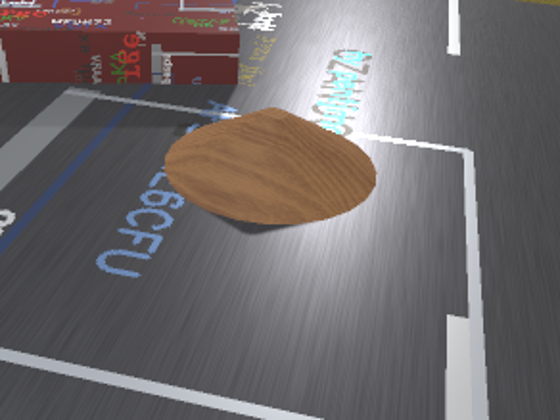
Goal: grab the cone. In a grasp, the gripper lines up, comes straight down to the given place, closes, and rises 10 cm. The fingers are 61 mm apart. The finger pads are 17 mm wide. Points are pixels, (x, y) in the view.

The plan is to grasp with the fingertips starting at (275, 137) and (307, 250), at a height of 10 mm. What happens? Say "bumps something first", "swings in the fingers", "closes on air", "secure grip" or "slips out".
bumps something first
